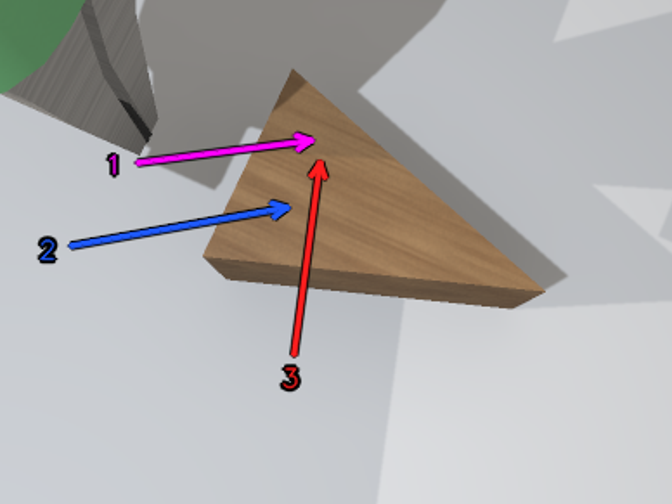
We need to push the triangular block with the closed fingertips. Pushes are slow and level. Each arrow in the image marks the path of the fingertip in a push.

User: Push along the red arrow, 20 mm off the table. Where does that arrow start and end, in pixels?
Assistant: From (294, 354) to (320, 162)

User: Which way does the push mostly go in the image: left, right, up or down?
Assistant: up

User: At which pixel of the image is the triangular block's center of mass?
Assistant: (346, 221)

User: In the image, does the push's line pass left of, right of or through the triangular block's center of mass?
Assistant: Left of it

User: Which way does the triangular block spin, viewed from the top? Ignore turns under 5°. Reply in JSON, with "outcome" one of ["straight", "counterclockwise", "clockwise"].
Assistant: {"outcome": "clockwise"}
